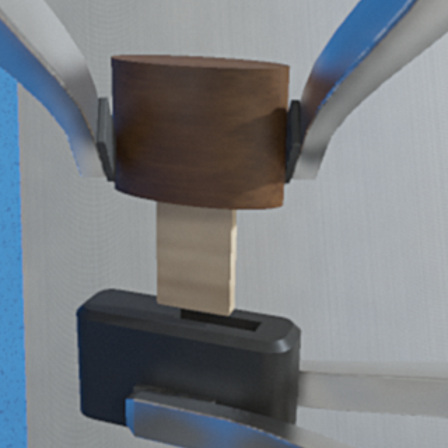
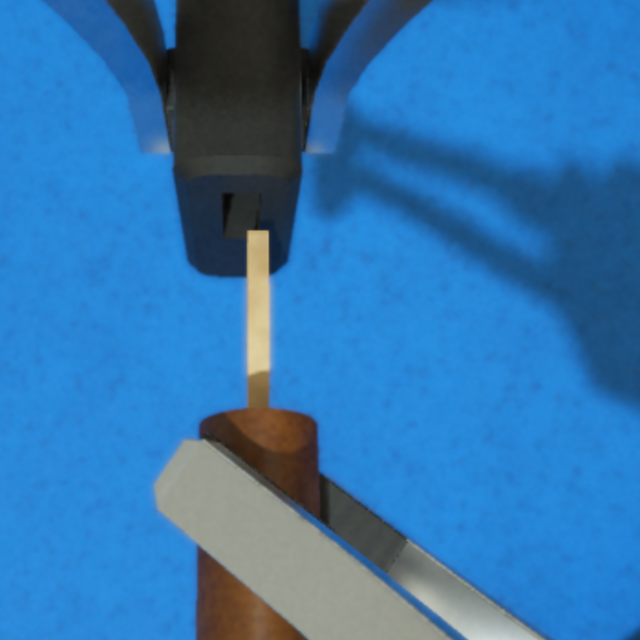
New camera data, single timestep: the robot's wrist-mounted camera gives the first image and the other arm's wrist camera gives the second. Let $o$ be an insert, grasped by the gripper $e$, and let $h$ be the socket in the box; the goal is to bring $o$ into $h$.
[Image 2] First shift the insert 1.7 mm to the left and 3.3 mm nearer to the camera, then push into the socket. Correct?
Yes. It's already straight, so go ahead.

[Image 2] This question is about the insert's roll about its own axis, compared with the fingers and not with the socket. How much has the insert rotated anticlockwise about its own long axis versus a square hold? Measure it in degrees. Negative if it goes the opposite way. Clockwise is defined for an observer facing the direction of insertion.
-21
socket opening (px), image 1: (216, 319)
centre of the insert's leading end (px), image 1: (195, 307)
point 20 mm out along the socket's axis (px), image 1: (218, 206)
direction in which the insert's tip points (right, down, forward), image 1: [-0.02, 0.94, 0.33]
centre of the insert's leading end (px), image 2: (257, 248)
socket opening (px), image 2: (241, 217)
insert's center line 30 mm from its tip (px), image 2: (258, 533)
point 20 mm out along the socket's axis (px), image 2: (241, 404)
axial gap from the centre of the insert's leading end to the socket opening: 2.4 mm
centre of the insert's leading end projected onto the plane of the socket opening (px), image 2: (256, 226)
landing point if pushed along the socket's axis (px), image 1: (194, 320)

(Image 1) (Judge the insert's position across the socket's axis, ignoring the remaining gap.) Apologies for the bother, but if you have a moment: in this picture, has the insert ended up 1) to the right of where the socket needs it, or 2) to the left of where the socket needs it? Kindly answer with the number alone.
2

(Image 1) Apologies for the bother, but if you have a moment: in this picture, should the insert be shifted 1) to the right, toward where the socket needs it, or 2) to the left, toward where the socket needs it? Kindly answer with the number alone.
1
